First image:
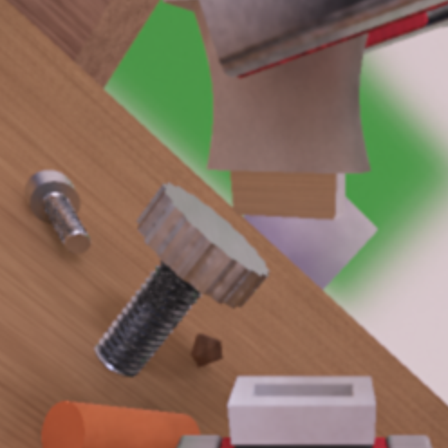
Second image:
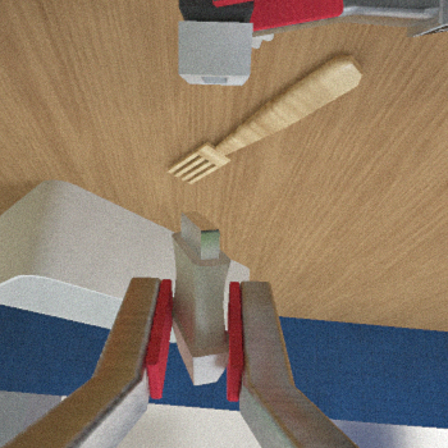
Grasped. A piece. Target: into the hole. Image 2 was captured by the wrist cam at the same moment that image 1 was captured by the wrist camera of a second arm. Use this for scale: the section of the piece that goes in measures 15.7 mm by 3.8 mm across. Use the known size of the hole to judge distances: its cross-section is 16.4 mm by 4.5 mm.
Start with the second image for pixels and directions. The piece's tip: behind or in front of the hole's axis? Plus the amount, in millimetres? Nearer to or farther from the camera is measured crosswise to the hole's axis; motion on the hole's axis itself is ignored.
Behind, 1.8 mm
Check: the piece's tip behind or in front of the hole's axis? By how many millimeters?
Behind, 1.8 mm
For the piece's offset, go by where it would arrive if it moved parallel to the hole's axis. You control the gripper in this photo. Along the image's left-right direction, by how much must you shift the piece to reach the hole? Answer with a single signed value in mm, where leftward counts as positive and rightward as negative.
-2.5 mm
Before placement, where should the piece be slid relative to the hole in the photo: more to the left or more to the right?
It should be slid more to the right.
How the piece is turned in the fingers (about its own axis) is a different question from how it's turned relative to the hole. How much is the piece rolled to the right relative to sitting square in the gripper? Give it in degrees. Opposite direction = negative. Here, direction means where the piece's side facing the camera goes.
20
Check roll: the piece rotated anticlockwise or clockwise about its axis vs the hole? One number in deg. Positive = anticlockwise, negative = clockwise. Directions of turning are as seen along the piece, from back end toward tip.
-20
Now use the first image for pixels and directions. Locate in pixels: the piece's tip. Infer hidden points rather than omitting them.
(288, 215)
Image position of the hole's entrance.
(303, 390)
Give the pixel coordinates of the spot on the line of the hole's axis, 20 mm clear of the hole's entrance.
(300, 265)
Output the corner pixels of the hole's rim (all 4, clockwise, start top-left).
(254, 384), (352, 384), (354, 396), (251, 396)
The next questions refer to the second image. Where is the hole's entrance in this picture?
(215, 80)
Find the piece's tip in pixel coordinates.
(199, 220)
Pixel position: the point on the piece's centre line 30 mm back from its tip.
(197, 340)
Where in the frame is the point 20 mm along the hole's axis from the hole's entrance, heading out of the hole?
(211, 191)
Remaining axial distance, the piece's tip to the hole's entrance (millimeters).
26.5 mm
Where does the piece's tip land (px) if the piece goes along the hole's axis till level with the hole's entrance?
(201, 80)
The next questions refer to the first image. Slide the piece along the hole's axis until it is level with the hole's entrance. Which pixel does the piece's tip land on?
(293, 383)
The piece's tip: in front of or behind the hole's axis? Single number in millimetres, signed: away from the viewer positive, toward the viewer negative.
2.6
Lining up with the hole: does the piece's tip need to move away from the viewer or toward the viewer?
Toward
